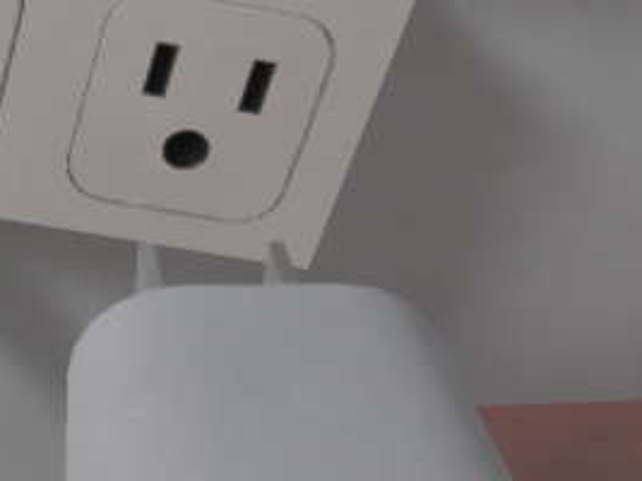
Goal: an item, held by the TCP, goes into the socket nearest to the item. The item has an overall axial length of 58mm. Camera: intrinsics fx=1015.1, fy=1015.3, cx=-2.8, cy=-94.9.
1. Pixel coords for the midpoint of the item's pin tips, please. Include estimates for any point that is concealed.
[204, 305]
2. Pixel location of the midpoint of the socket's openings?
[198, 112]
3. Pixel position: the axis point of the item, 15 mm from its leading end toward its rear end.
[237, 430]
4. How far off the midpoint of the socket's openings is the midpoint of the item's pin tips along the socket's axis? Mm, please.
31 mm
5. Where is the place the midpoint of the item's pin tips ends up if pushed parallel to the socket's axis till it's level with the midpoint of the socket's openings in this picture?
[158, 129]
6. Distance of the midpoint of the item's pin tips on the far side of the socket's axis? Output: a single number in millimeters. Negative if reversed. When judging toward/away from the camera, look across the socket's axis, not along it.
1
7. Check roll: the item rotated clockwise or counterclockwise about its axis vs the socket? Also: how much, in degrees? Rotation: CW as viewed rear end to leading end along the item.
Counterclockwise, 12.1°
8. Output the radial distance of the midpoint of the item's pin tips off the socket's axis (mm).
6 mm
